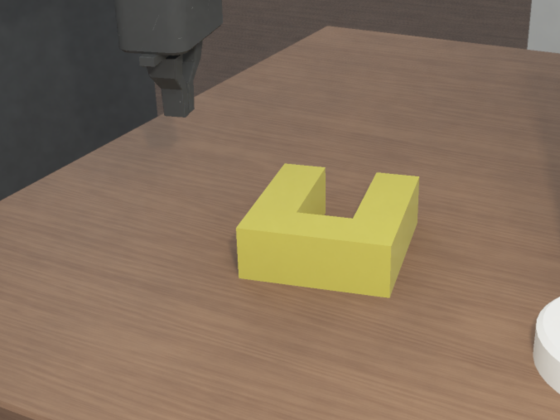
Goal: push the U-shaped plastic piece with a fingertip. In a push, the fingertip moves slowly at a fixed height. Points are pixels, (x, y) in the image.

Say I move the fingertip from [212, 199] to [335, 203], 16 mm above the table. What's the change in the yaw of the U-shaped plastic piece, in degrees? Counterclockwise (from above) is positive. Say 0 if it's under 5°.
-27
